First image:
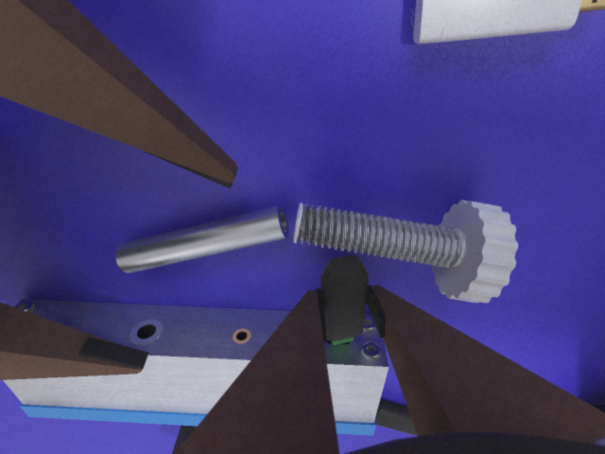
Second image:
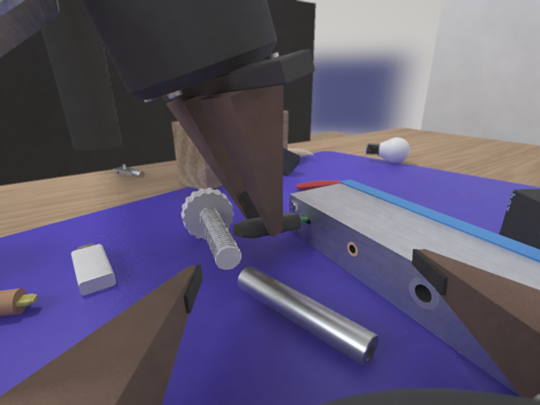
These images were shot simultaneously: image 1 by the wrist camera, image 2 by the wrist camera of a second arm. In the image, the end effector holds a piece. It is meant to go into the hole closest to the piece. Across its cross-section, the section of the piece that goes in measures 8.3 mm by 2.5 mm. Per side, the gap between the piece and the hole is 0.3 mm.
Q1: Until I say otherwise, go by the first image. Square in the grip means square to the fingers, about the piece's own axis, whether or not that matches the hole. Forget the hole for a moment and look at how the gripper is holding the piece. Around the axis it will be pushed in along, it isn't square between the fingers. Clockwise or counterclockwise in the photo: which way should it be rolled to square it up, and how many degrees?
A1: clockwise, 9.7 degrees
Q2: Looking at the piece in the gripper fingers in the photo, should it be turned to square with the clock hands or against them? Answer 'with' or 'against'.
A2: with
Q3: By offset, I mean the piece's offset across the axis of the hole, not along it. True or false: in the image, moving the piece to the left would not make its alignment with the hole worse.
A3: True
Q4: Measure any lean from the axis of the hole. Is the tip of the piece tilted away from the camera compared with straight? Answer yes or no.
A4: yes
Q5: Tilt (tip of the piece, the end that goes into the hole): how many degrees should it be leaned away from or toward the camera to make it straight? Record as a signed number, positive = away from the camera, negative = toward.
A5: -6.1°
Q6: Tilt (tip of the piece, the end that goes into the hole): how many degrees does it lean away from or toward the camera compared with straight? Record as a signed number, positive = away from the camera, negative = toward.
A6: 6.1°
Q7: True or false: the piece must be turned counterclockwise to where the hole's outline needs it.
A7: False
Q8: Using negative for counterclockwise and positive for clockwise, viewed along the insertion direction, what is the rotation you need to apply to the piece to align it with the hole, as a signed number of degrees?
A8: +14.7°
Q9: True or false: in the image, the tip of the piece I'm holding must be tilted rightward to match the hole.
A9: False
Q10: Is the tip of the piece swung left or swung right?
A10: It's swung right.
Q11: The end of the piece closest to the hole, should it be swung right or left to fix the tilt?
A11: It should be swung left.
